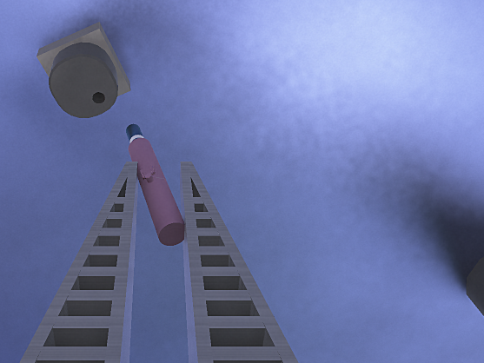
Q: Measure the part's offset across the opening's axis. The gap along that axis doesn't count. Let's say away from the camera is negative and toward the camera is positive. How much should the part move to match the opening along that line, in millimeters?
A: -7 mm
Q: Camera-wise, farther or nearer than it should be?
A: Nearer
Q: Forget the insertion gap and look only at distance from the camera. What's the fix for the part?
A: Move it away from the camera.
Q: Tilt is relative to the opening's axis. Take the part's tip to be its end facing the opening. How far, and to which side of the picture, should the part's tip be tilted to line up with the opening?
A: 8° to the right
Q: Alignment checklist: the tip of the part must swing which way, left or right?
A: right
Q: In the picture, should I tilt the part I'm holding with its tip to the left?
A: No
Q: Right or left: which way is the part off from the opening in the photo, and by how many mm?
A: Right, 13 mm
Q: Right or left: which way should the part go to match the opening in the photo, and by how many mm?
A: Left, 13 mm
